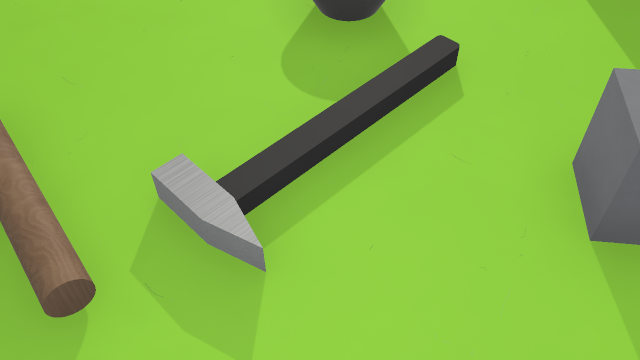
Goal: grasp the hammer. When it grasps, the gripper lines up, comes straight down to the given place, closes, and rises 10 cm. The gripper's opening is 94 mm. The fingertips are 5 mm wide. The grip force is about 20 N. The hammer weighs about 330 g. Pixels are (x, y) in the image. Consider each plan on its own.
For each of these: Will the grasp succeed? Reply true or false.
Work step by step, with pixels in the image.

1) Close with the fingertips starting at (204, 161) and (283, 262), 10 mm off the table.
Way in: clear.
The fingers overlap it by 7 mm from their tips.
Width at the pads: 20 mm
Once gripped, the pads press on it about 5° from head-on.
Weight: about 330 g
Center of mass: (228, 192), 1 mm horizontally from the middle of where it's gripped
The pads can hold that.
Answer: true

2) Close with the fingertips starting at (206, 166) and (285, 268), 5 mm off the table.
Way in: clear.
The fingers overlap it by 12 mm from their tips.
Width at the pads: 20 mm
Once gripped, the pads press on it about 5° from head-on.
Weight: about 330 g
Center of mass: (228, 192), 1 mm horizontally from the middle of where it's gripped
The pads can hold that.
Answer: true

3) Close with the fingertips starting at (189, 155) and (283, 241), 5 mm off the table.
Way in: clear.
The fingers overlap it by 12 mm from their tips.
Width at the pads: 20 mm
Once gripped, the pads press on it head-on.
Weight: about 330 g
Center of mass: (228, 192), 4 mm horizontally from the middle of where it's gripped
The pads can hold that.
Answer: true

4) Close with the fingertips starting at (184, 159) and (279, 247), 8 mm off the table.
Way in: clear.
The fingers overlap it by 9 mm from their tips.
Width at the pads: 20 mm
Once gripped, the pads press on it head-on.
Weight: about 330 g
Center of mass: (228, 192), 3 mm horizontally from the middle of where it's gripped
The pads can hold that.
Answer: true

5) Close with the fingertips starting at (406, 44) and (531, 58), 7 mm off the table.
Way in: clear.
The fingers overlap it by 10 mm from their tips.
They only catch its edge, so the first finger pushes it aside.
Answer: false
